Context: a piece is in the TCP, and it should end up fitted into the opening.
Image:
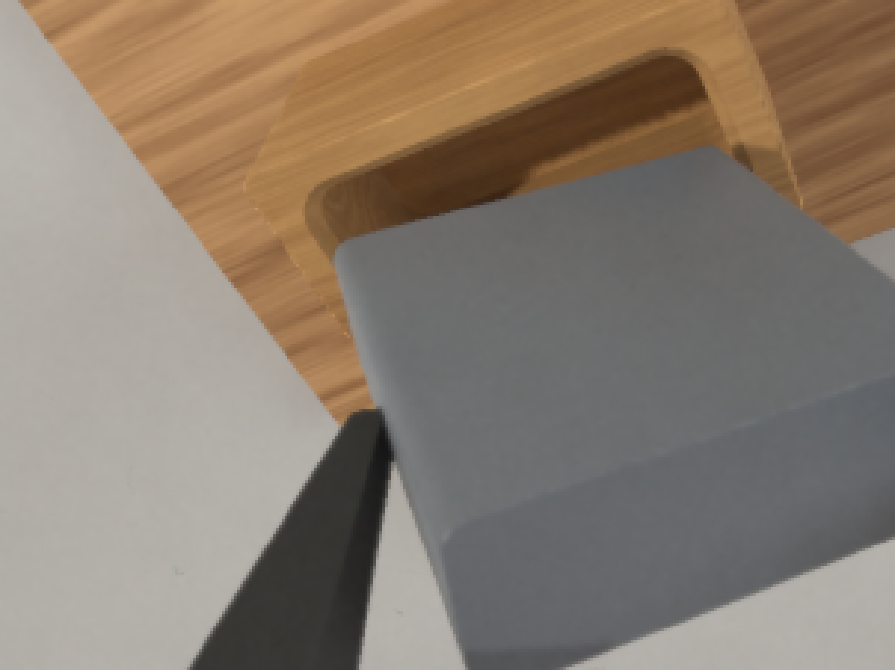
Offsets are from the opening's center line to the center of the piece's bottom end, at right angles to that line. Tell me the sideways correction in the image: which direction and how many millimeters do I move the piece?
Left, 3.2 mm

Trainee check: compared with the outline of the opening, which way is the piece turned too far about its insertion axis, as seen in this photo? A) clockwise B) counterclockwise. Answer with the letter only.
A

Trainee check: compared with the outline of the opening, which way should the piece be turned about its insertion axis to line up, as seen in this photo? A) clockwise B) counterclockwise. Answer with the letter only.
B

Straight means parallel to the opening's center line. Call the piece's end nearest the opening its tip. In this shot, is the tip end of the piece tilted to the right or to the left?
It's tilted to the left.

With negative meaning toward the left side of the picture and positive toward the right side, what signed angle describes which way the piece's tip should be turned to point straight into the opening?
+18.8°

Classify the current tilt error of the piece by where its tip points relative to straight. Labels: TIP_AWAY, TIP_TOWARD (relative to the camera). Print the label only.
TIP_AWAY

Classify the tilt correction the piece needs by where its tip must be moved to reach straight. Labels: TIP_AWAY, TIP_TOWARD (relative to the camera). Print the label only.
TIP_TOWARD

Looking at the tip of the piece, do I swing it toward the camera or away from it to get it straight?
Toward

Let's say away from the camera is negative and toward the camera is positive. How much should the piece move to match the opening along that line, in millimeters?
+0.9 mm
